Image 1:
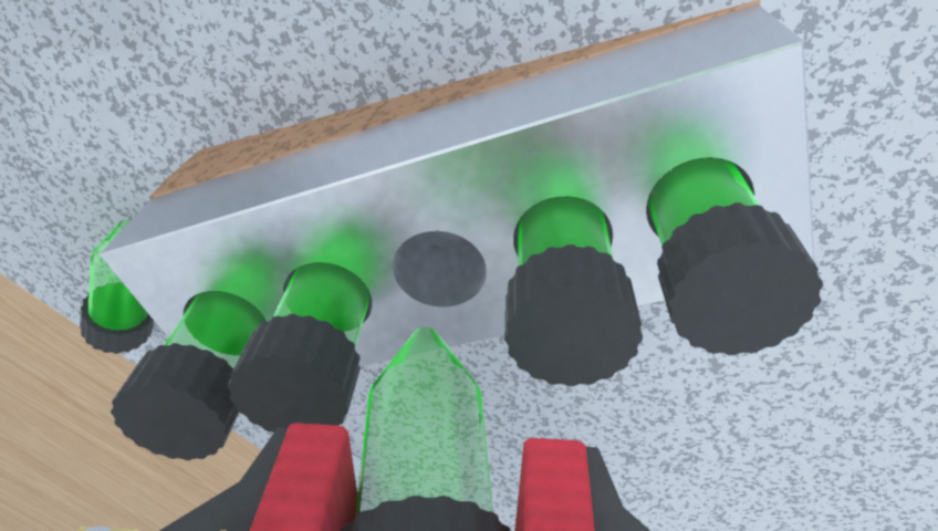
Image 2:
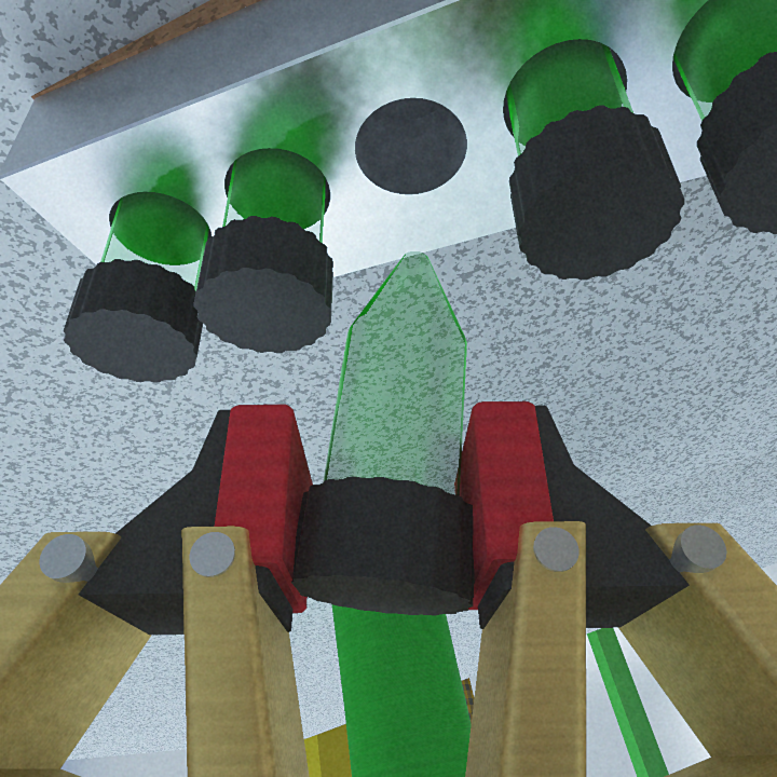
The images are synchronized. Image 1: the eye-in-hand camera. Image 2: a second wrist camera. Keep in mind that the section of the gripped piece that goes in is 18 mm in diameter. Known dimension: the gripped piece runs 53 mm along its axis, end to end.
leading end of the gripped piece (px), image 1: [425, 336]
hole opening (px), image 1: [439, 270]
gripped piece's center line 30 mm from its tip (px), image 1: [425, 473]
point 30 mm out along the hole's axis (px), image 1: [421, 372]
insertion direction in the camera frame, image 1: [0.06, -0.59, 0.81]
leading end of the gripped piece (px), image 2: [415, 260]
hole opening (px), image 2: [410, 150]
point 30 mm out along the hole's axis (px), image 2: [417, 275]
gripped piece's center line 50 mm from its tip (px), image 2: [382, 571]
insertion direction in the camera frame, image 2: [-0.02, -0.85, 0.53]
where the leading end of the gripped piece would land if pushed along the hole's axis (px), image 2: [410, 163]
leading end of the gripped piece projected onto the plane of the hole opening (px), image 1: [439, 259]
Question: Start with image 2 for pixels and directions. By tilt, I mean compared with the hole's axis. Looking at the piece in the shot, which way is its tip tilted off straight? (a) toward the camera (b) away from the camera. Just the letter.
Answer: a
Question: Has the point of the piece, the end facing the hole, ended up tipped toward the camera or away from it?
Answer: Toward the camera
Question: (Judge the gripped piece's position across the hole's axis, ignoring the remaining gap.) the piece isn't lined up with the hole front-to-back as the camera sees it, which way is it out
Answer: back, away from the camera
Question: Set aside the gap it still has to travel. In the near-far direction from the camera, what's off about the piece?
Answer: It's too far from the camera.
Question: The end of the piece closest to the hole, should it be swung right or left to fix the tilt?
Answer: It should be swung left.
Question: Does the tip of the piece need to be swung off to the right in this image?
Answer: No.
